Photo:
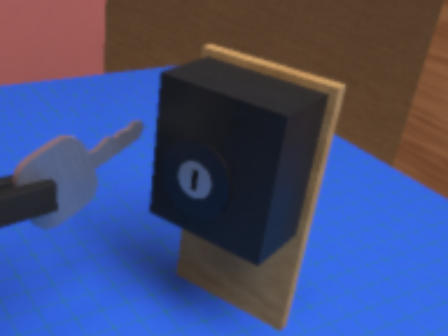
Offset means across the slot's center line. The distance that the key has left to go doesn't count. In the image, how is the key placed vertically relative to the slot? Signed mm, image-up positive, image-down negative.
+25.2 mm
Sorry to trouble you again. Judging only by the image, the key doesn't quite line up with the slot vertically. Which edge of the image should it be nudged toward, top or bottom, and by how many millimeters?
Bottom, 25.2 mm
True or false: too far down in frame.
False
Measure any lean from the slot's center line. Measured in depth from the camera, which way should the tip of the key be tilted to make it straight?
Away from the camera
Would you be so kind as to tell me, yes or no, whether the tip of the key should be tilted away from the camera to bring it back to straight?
Yes
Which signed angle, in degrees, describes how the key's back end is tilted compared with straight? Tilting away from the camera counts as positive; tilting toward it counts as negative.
+19°
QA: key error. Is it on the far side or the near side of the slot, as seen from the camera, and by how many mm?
Far side, 8.4 mm
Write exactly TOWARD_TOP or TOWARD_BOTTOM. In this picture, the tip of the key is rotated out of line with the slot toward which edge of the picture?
TOWARD_TOP
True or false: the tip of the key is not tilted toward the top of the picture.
False
